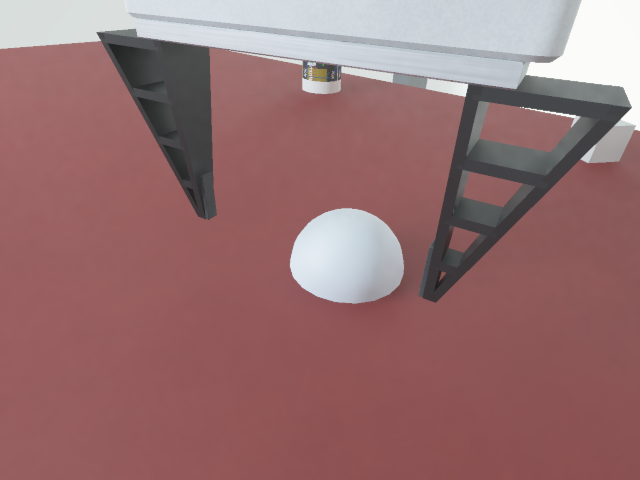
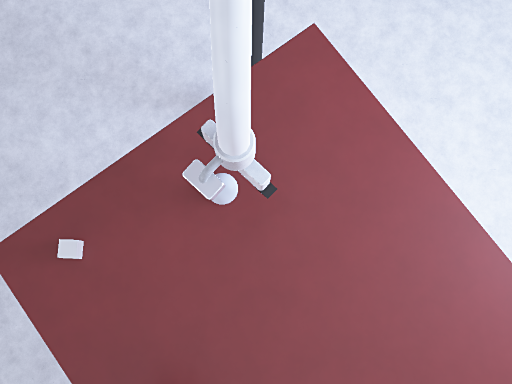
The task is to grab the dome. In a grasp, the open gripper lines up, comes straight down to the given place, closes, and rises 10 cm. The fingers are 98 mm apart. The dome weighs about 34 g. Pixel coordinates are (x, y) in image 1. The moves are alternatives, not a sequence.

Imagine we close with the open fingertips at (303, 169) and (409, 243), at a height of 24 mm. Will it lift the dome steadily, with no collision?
No

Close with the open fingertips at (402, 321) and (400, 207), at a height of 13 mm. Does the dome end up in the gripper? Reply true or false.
false

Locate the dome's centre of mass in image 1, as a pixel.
(348, 247)
